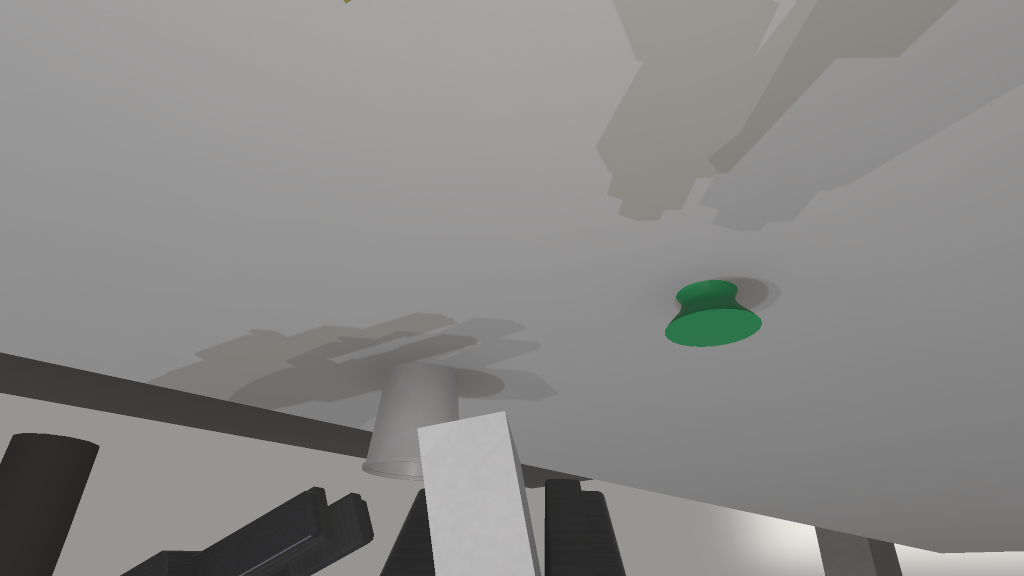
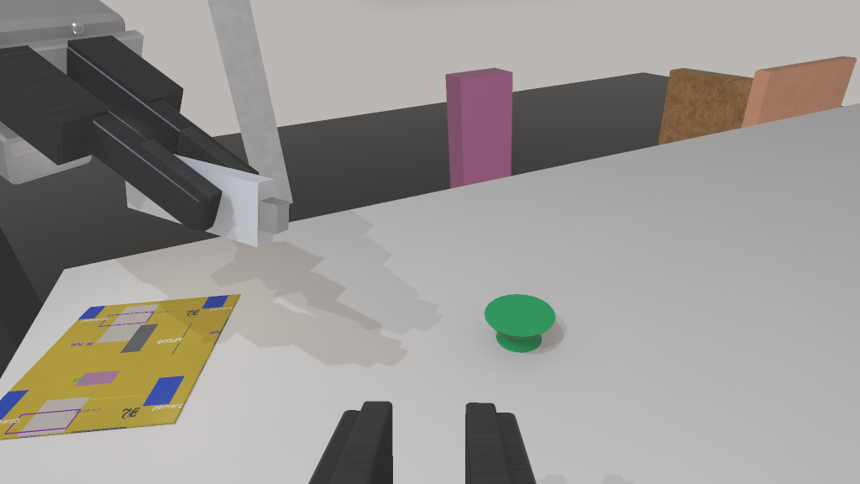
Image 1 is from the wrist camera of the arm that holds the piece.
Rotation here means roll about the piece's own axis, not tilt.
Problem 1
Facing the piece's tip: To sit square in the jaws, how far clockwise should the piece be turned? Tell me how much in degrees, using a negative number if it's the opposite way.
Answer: -11.6
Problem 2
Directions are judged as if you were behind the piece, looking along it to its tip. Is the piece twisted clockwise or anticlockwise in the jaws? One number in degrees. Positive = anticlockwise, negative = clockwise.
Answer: 11.6
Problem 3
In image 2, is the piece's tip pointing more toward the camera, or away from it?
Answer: toward
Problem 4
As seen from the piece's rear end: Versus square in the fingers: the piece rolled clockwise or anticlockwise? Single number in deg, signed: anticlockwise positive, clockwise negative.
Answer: 11.6
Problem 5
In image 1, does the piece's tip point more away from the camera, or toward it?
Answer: away
